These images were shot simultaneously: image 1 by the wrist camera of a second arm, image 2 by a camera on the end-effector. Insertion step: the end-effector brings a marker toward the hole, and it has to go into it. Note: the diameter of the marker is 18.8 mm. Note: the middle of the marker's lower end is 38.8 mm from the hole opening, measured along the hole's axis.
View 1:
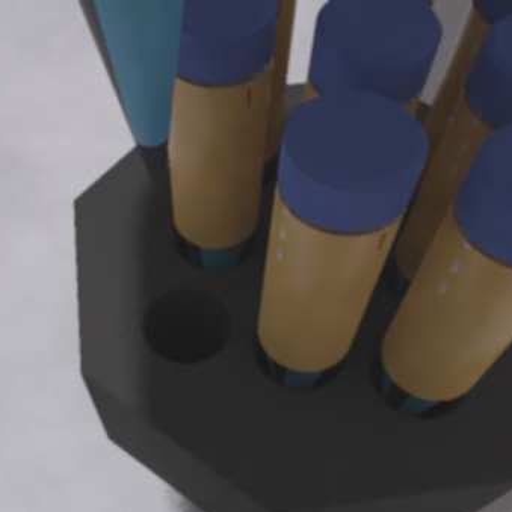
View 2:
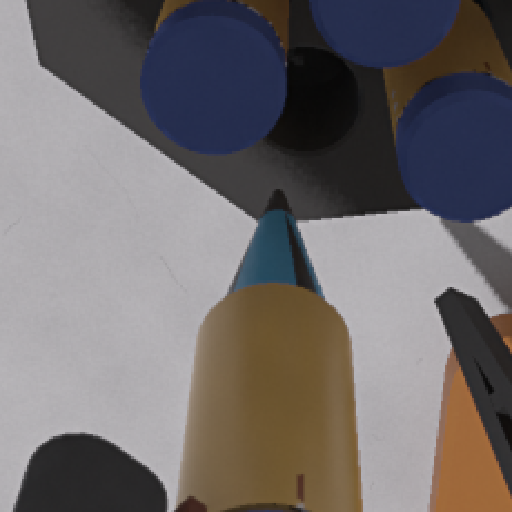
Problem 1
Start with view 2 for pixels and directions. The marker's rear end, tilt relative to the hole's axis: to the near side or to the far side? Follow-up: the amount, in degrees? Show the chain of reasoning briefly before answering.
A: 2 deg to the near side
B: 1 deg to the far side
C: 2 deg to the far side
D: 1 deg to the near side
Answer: If it were straight, the marker would be seen about 24° from end-on
It's seen about 26° from end-on
Its rear end leans 26 - 24 = 2° to the far side, so its leading end points to the near side
Final answer: C
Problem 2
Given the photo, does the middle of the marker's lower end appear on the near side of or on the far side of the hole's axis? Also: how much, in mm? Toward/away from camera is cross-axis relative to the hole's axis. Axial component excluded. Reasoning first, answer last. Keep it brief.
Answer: View 2: leading end at (278, 195), hole at (305, 101)
View 1: leading end at (158, 184), hole at (187, 322)
Let g be the gap along the axis, d the offset away from view 2's camera, and s the offset to the right in view 2
s ≈ -4.0 mm
In view 2 it looks 13.7 mm out along the axis: 0.34 g + 0.94 d + 0.02 s = 13.7
In view 1 it looks 22.7 mm out along the axis: 0.53 g - 0.56 d - 0.64 s = 22.7
Solving: g = 38.7 mm, d = 0.7 mm
Final answer: Far side, 0.7 mm
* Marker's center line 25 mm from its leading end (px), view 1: (138, 41)
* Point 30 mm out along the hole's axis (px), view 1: (181, 231)
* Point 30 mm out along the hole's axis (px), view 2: (305, 168)
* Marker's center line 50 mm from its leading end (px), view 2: (272, 384)
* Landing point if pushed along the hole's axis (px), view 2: (282, 105)
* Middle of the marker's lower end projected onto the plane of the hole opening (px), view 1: (172, 314)
